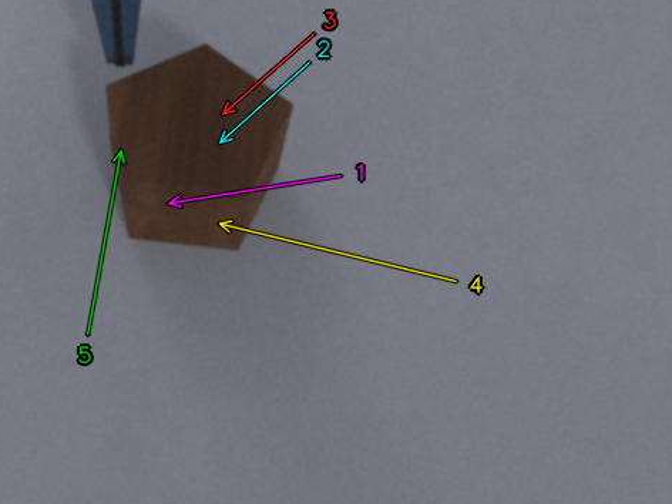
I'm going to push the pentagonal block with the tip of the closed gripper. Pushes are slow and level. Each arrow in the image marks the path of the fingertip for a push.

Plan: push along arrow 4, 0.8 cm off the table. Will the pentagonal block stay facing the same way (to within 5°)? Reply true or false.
false
